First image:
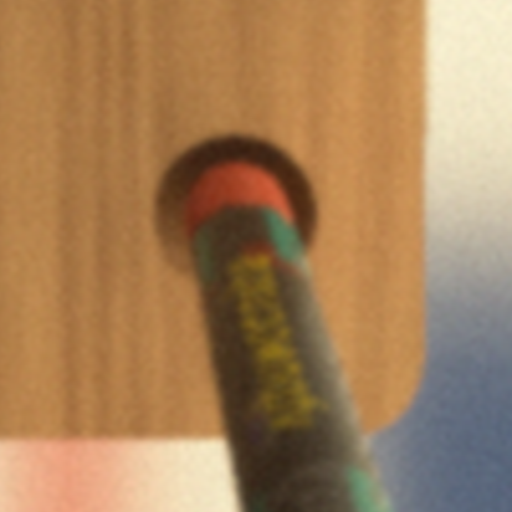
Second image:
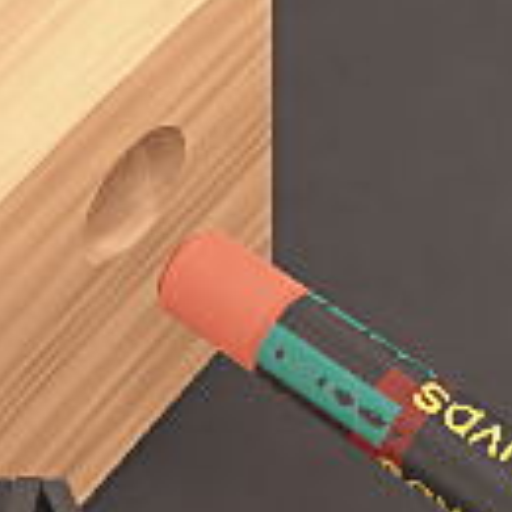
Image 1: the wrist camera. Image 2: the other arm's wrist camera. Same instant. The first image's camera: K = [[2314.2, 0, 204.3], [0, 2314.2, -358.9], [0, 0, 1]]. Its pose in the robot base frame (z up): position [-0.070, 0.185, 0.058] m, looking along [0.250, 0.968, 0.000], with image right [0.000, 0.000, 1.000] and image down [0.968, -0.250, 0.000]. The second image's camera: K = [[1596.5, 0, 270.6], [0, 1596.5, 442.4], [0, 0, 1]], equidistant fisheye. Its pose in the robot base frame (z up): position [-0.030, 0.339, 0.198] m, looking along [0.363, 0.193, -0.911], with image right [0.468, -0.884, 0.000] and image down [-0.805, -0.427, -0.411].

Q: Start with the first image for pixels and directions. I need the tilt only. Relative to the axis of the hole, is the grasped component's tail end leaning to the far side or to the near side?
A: near side
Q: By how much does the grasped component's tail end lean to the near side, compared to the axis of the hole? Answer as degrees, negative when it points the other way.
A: 2
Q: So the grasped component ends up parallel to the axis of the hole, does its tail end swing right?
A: no
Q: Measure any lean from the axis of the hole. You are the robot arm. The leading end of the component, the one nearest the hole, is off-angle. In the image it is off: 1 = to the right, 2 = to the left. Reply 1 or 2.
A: 2
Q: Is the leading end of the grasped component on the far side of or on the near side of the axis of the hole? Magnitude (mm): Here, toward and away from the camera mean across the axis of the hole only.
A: 3 mm to the near side
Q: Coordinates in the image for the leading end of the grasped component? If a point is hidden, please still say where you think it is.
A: (234, 212)
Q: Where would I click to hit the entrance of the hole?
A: (234, 214)
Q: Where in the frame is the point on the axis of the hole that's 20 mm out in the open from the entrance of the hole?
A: (237, 287)
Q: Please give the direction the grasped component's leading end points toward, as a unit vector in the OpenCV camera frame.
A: [-0.07, -0.05, 1.00]
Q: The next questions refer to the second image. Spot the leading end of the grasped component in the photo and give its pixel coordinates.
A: (184, 265)
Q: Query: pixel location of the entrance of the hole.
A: (134, 194)
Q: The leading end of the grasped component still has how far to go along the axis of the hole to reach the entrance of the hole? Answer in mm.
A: 9 mm
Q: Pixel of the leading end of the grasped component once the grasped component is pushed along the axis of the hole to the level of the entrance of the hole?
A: (112, 218)
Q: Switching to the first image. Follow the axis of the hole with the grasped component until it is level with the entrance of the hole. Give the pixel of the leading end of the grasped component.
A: (233, 181)
